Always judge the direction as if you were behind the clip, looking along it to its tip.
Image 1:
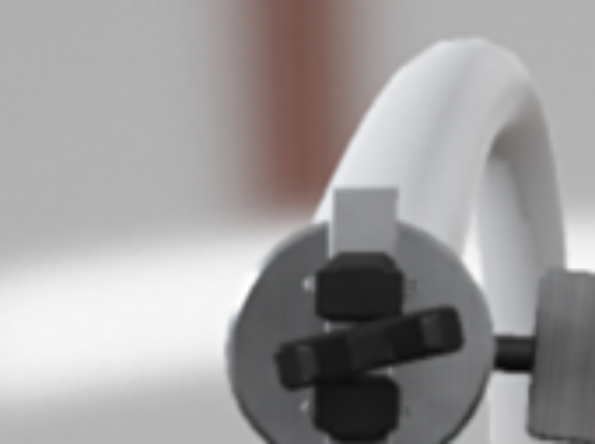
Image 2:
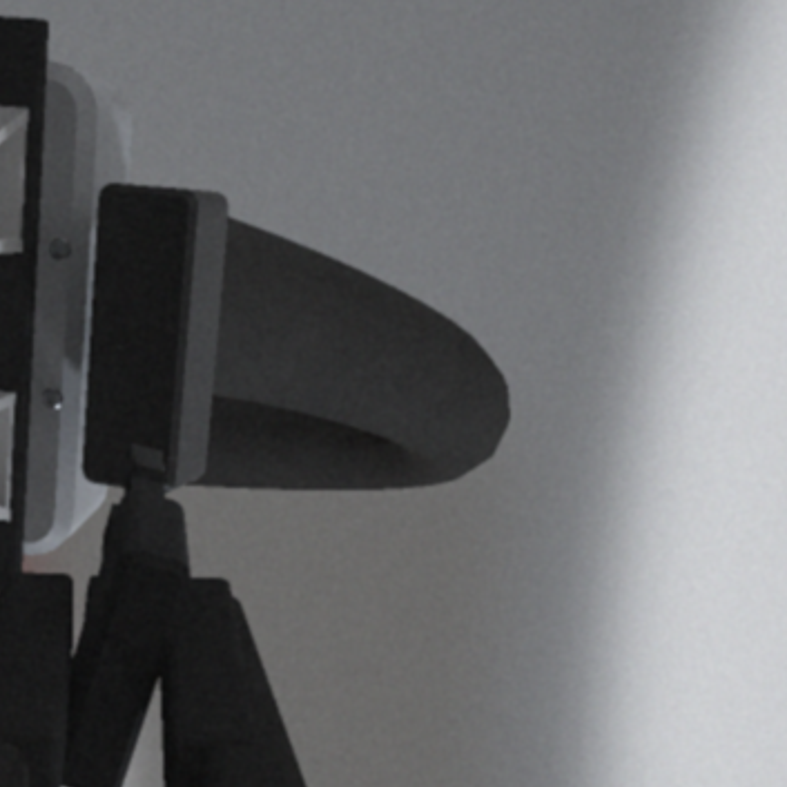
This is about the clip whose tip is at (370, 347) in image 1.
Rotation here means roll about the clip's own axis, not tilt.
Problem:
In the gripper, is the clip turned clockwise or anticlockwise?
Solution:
Clockwise
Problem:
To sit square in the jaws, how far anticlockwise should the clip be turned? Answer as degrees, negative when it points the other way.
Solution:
14
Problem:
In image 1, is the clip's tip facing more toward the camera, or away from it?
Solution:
Toward
